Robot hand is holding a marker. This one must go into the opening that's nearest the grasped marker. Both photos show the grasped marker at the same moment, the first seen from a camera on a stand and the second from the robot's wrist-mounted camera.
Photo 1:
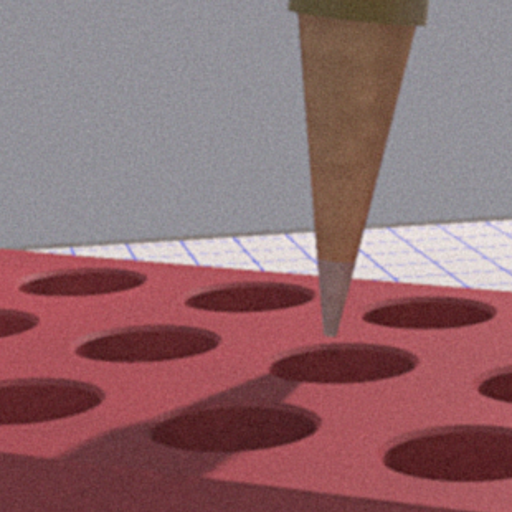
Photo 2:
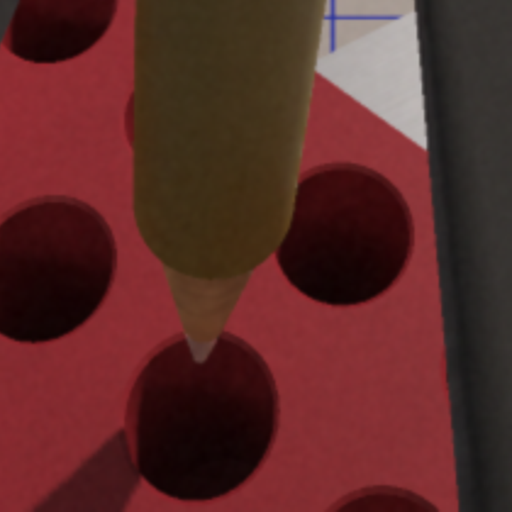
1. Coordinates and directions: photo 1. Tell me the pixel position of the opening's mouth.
x=341, y=362
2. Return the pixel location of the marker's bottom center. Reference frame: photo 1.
x=330, y=335
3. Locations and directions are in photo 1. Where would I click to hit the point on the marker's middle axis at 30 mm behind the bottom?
x=353, y=67
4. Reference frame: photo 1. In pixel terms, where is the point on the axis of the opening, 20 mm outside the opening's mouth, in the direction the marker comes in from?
x=336, y=183
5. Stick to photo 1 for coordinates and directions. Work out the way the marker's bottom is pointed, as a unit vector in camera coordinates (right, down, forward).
[-0.11, 0.96, 0.27]
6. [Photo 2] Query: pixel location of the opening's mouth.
x=199, y=413
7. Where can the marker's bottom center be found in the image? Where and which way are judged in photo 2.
x=200, y=355
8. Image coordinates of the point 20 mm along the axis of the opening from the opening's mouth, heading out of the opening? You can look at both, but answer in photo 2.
x=182, y=332
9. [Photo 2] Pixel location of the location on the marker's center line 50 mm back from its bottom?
x=220, y=115
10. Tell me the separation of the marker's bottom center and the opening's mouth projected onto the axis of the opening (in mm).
1.9 mm
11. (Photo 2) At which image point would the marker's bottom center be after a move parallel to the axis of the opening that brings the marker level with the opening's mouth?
x=201, y=362
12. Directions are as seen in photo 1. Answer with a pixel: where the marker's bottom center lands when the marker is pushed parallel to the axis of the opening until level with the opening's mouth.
x=330, y=351
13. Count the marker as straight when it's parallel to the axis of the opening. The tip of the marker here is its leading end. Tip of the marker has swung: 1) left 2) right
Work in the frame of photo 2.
1
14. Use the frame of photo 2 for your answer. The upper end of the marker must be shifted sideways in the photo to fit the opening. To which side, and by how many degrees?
Left, 6°
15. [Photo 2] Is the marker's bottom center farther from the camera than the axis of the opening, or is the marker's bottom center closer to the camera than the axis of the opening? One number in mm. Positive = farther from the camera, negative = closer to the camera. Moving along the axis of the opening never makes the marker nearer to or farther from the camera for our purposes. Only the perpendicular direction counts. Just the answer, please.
4.9
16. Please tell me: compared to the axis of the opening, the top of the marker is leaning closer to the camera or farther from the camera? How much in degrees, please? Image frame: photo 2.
closer, 2°
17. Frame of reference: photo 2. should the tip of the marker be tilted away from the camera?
no
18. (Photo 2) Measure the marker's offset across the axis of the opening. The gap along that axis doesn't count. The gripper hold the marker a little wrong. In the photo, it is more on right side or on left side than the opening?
Right side
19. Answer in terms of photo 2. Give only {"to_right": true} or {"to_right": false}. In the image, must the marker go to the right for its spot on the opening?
{"to_right": false}
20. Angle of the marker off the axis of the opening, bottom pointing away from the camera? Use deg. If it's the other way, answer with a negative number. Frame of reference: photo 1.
-1
